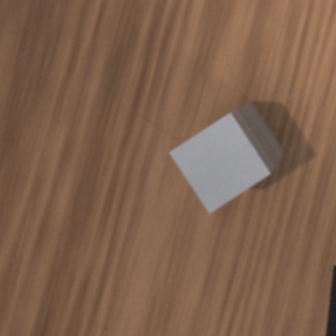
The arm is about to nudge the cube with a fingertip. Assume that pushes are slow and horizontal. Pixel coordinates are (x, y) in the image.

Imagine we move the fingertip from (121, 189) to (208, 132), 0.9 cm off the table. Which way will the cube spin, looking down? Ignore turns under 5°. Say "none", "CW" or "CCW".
CW
